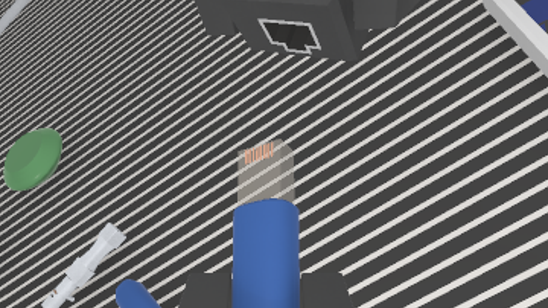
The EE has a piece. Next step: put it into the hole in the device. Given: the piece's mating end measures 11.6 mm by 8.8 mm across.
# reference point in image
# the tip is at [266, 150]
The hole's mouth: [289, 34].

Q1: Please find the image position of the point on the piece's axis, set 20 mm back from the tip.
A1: [265, 230]
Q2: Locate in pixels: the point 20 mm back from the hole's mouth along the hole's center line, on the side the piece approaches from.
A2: [258, 114]
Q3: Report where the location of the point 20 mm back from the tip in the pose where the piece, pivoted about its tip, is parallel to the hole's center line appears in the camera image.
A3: [236, 228]
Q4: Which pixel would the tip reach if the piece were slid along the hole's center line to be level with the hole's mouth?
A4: [304, 51]
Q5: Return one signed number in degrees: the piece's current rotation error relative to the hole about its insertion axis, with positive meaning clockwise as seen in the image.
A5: -8
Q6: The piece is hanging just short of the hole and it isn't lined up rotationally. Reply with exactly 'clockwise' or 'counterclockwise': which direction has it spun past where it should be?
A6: counterclockwise
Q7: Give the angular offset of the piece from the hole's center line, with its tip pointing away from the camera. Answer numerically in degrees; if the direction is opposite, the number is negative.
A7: 14
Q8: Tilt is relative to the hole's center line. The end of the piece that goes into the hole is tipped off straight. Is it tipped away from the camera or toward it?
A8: away
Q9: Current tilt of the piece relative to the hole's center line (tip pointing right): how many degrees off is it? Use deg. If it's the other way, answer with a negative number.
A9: -19
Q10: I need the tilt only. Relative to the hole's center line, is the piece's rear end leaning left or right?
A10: Right
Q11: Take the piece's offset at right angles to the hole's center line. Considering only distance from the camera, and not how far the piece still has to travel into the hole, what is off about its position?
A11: It is too far from the camera
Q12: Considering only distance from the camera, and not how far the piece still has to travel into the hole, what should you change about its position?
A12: Move it closer to the camera
